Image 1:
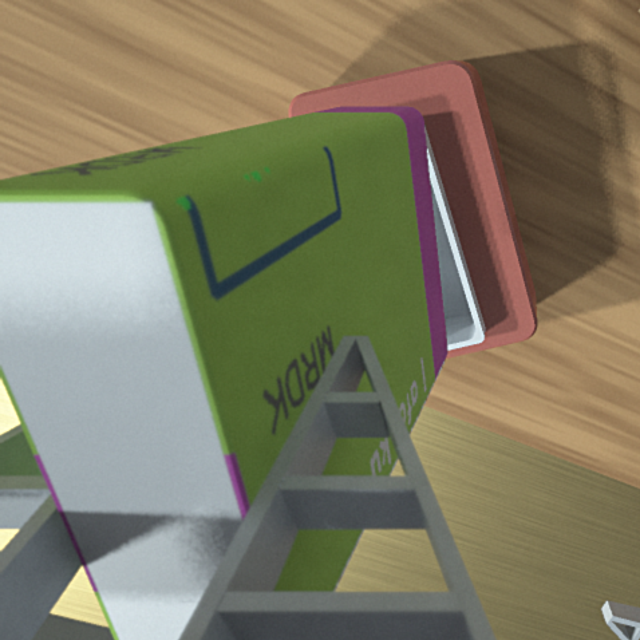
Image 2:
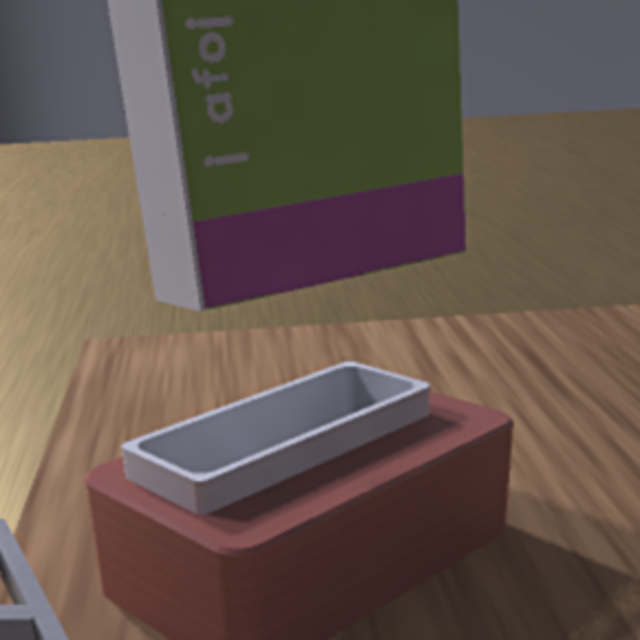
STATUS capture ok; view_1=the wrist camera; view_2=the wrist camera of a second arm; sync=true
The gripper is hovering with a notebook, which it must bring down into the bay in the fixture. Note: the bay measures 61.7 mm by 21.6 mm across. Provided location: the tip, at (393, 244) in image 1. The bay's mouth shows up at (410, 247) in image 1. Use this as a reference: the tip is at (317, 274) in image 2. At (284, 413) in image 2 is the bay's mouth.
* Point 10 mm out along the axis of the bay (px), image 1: (404, 257)
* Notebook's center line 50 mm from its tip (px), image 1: (306, 328)
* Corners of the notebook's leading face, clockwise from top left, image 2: (155, 299), (408, 245), (470, 250), (203, 311)
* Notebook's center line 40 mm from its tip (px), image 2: (296, 45)
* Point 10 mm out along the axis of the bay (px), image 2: (282, 366)
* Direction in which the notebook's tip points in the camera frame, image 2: [0.11, 0.91, 0.40]
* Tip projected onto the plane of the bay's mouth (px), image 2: (320, 406)
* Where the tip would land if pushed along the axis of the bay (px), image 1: (411, 218)

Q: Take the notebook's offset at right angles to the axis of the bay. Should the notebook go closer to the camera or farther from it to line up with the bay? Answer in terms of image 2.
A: Closer

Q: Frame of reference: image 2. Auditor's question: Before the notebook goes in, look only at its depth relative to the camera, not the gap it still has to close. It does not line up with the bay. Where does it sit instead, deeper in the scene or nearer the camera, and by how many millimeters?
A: Deeper in the scene, 3.3 mm

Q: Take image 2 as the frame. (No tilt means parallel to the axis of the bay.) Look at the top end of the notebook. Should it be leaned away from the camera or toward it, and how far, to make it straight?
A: Toward the camera, 4 degrees

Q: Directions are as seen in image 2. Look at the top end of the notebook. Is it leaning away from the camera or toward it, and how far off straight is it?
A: Away from the camera, 4 degrees

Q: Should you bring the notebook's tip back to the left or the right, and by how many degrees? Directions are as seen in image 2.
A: The left, 4°

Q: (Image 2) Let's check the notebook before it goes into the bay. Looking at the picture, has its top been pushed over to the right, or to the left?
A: Left

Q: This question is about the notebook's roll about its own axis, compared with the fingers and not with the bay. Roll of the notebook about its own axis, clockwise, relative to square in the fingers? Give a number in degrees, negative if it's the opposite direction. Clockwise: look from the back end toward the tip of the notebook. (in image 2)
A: 0

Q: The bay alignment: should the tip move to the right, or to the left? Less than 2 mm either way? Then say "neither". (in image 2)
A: Left

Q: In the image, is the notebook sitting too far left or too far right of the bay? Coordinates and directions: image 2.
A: Right

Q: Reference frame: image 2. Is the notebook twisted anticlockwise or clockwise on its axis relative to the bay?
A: Clockwise

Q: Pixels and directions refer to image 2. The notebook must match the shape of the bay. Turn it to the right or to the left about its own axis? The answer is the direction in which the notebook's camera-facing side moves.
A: Right

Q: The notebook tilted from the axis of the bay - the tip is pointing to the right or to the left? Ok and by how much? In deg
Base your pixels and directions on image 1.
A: Right, 6°

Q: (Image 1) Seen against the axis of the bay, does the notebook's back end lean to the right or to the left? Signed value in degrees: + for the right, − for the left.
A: -6

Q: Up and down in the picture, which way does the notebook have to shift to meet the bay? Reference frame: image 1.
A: Down

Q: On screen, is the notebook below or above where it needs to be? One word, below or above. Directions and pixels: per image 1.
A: above
